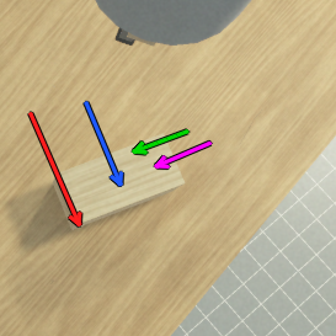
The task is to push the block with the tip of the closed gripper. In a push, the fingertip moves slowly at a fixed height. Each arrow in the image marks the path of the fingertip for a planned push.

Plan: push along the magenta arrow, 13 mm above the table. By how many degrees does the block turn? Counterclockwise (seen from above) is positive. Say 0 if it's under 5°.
0

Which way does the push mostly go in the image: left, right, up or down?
left

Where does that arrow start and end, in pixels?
From (209, 143) to (156, 165)
